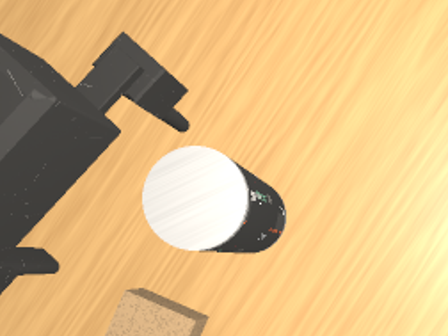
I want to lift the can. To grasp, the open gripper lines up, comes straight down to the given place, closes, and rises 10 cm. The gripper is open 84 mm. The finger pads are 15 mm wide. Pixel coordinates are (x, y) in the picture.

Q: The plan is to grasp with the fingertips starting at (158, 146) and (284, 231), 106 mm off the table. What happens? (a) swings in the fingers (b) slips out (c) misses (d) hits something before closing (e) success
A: e
